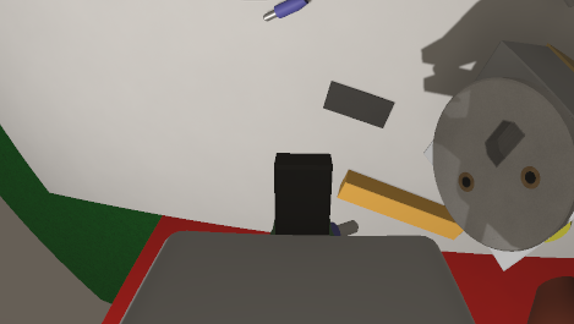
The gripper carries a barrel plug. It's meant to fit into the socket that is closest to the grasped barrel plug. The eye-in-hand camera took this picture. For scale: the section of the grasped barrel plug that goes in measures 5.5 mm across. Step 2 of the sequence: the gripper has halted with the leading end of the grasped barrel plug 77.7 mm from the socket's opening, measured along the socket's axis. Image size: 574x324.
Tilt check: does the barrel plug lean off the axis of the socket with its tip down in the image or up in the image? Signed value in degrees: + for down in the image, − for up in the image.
0
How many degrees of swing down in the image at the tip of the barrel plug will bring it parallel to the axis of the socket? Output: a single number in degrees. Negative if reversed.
0
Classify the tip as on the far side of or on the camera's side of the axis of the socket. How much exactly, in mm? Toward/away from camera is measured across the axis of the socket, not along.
0.8 mm to the far side
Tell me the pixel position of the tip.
(355, 225)
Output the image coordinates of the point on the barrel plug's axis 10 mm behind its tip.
(336, 232)
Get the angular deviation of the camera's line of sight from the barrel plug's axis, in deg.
56
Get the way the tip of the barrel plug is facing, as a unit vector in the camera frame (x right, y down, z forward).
[0.88, -0.18, 0.43]
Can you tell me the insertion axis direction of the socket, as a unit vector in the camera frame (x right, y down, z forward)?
[0.89, -0.18, 0.43]
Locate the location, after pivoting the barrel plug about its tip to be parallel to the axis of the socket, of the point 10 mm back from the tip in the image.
(335, 232)
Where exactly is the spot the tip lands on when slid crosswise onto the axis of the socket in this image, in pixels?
(355, 222)
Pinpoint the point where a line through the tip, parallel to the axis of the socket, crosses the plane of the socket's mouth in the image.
(466, 184)
